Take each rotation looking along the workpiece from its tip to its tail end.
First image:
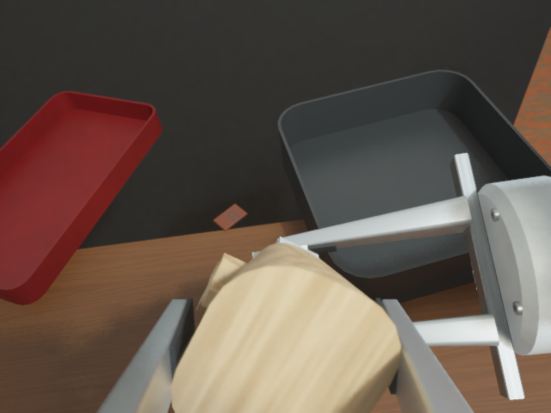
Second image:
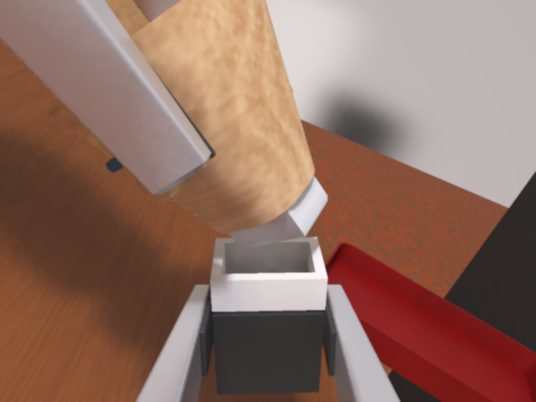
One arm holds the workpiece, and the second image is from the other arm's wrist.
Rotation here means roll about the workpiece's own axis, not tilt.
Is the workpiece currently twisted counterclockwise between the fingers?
yes

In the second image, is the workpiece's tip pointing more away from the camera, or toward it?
away

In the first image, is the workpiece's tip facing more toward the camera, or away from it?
away
